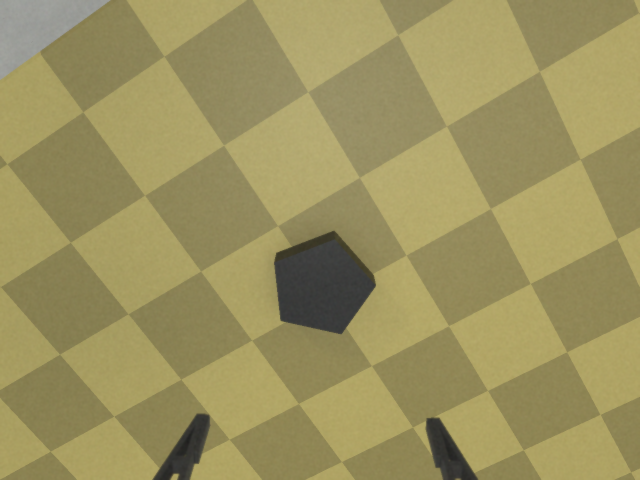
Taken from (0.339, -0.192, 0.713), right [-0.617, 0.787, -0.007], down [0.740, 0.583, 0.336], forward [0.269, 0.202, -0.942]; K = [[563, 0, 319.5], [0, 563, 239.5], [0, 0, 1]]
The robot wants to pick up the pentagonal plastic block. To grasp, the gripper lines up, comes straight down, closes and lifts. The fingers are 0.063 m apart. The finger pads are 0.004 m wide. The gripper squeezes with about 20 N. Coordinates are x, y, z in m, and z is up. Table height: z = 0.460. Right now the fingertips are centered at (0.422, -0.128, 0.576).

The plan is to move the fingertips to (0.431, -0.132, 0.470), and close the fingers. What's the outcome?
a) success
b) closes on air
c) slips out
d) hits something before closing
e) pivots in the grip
d

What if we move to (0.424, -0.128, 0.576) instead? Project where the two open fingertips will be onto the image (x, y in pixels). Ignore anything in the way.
(206, 424) and (421, 427)

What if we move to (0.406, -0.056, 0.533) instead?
(411, 418) and (576, 421)
